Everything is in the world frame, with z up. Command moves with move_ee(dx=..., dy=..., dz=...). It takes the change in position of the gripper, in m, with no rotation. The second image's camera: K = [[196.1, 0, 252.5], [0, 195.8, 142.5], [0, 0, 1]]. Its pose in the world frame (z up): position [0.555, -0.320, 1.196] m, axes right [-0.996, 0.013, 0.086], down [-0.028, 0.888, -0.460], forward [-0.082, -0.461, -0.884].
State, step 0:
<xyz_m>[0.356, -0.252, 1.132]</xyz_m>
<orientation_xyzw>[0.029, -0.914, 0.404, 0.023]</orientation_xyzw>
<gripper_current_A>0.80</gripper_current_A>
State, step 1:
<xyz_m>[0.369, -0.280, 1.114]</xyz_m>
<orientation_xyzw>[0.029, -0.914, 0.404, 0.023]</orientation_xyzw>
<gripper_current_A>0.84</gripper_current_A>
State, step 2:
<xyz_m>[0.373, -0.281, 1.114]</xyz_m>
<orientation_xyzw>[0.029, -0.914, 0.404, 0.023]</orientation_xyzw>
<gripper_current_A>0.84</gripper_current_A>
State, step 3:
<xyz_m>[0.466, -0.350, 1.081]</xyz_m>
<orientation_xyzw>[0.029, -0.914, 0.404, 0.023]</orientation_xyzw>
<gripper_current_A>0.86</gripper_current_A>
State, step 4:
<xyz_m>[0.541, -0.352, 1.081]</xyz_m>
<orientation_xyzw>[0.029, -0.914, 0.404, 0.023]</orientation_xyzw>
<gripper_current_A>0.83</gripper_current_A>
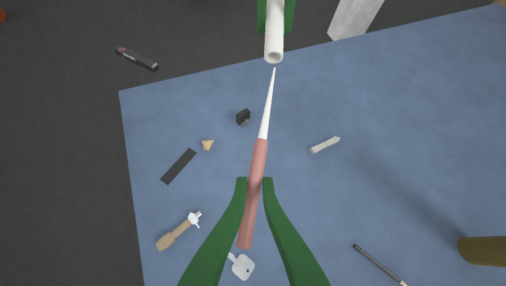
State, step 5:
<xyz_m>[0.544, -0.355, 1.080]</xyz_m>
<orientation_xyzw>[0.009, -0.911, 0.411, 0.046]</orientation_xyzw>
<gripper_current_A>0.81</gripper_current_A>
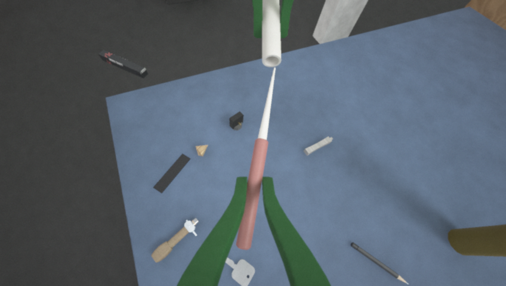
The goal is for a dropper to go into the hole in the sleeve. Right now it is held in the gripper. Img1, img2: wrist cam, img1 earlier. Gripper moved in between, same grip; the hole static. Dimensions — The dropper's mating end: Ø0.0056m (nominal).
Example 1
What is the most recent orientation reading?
[0.009, -0.911, 0.411, 0.046]
